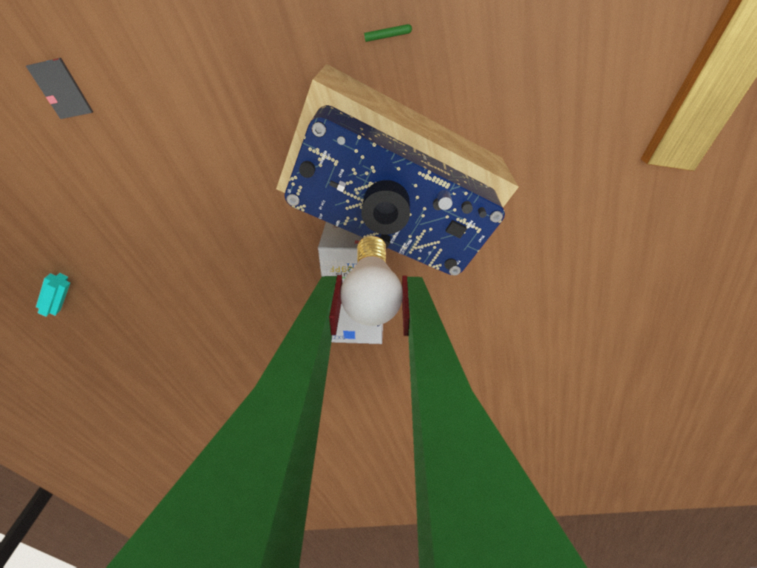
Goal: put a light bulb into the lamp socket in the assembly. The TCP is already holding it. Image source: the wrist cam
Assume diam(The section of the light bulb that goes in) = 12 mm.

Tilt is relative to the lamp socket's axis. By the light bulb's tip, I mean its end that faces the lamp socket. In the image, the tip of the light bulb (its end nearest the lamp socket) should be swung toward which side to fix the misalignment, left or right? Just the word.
right
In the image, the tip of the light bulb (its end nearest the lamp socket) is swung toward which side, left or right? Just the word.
left
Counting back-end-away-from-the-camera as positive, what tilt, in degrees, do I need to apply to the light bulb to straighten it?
-12 degrees
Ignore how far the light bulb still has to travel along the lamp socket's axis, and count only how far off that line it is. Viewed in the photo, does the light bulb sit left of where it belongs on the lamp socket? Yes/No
Yes
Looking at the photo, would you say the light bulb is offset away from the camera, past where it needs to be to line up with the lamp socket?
No
